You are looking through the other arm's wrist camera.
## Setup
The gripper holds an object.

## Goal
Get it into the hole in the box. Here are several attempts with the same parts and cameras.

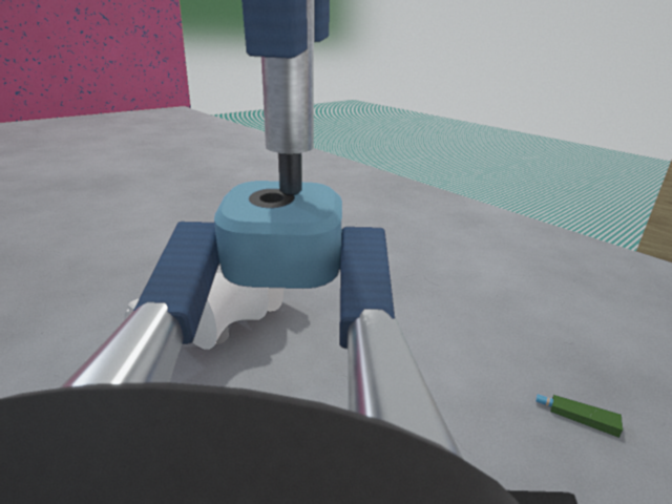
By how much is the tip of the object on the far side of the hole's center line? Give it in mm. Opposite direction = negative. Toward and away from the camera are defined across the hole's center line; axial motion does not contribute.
1.0
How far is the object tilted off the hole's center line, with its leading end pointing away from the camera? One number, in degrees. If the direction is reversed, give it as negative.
-4
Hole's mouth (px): (271, 197)
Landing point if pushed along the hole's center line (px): (291, 195)
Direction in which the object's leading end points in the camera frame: [-0.02, 0.88, 0.47]

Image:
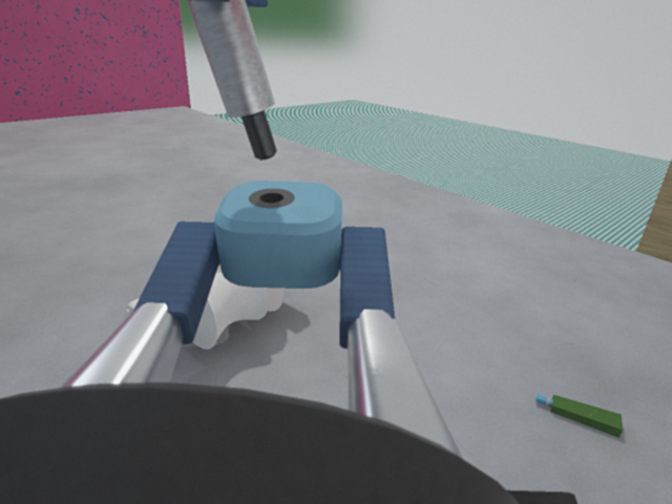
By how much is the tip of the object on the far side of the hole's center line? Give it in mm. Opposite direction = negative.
3.8
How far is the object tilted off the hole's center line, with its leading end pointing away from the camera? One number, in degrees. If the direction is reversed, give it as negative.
-5
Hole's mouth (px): (271, 197)
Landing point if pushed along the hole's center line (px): (269, 191)
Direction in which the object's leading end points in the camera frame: [0.23, 0.85, 0.48]

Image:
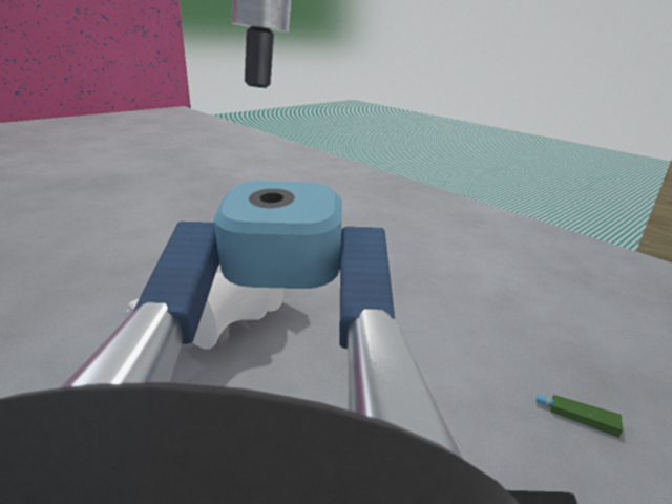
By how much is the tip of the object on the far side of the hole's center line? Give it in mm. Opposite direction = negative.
0.5
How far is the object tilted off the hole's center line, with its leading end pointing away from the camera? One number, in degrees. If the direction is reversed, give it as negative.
-8
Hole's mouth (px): (271, 197)
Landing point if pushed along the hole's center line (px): (264, 197)
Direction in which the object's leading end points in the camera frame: [-0.13, 0.91, 0.39]

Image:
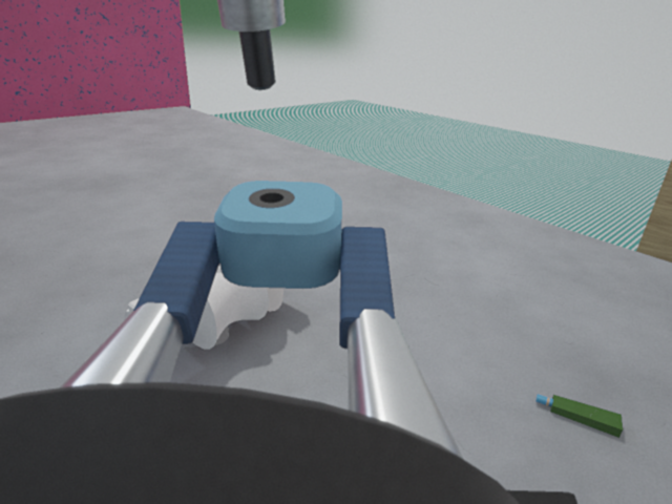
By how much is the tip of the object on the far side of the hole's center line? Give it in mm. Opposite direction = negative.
-7.2
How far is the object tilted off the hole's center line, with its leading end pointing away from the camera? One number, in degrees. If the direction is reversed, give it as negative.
8
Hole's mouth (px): (271, 197)
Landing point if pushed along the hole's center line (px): (269, 212)
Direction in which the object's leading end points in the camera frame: [0.02, 0.76, 0.65]

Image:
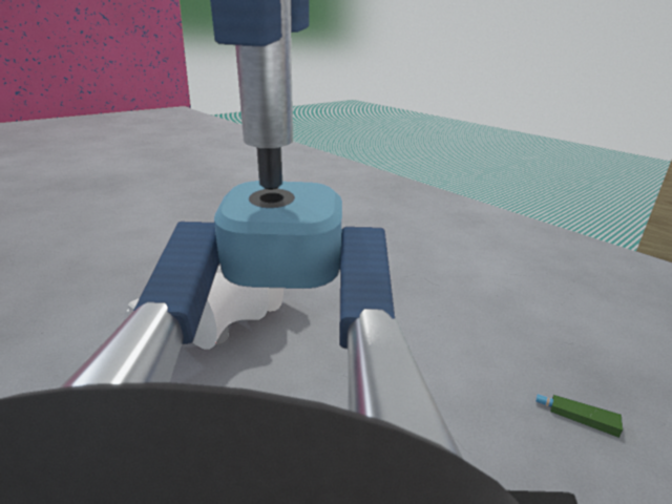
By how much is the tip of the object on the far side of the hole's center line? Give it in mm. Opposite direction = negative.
0.0
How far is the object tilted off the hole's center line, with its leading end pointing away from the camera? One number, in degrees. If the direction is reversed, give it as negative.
0
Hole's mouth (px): (271, 197)
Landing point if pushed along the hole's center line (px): (271, 197)
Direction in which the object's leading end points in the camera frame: [-0.03, 0.84, 0.53]

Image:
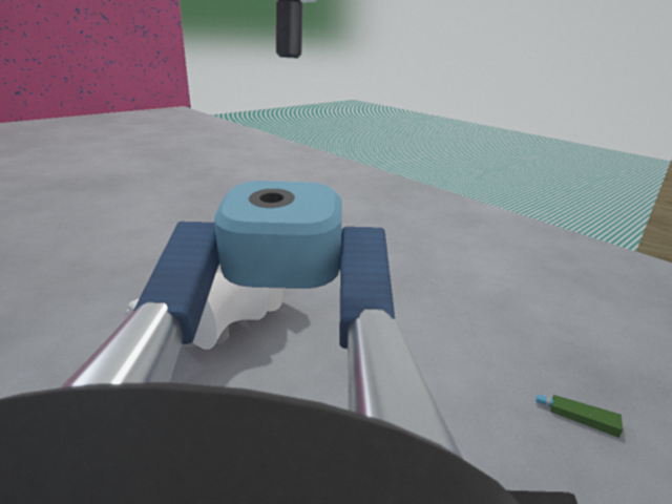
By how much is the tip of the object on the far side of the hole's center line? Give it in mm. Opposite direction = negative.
5.2
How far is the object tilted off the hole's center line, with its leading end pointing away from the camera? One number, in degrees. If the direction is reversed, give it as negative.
-9
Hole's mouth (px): (271, 197)
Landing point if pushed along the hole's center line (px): (292, 188)
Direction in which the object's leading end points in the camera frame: [-0.06, 0.92, 0.39]

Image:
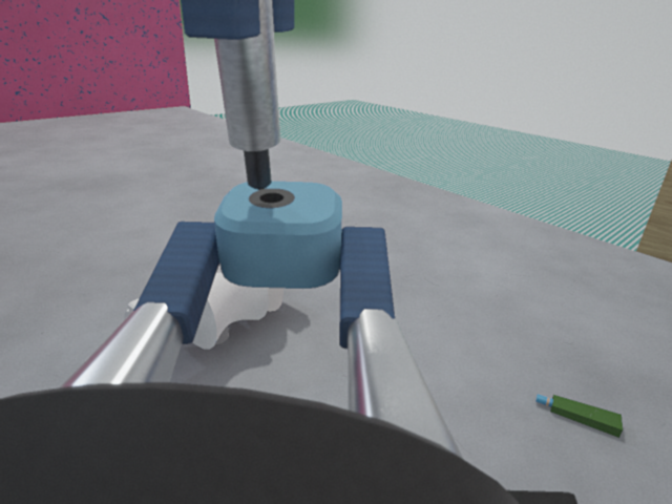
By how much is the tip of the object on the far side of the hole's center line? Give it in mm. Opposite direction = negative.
-1.5
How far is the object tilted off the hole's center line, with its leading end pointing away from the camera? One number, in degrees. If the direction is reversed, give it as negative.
6
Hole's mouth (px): (271, 197)
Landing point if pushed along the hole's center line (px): (260, 201)
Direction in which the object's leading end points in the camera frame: [-0.01, 0.78, 0.62]

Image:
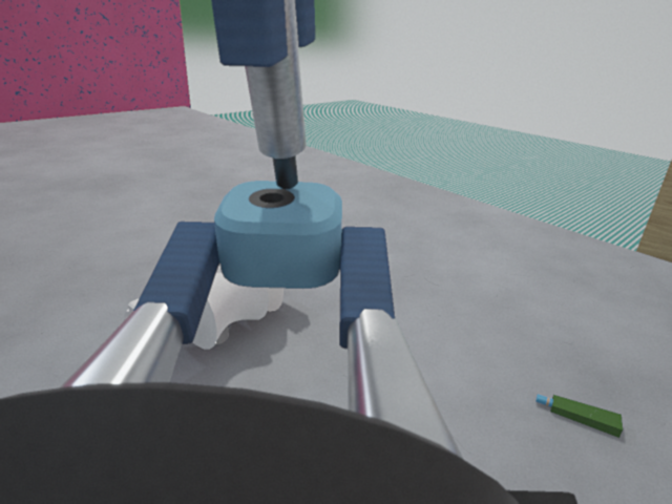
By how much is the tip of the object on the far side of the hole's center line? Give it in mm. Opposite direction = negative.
4.9
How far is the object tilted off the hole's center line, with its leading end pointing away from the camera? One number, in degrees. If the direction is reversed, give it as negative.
12
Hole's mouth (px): (271, 197)
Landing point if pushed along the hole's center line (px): (287, 188)
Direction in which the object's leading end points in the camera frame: [0.03, 0.71, 0.71]
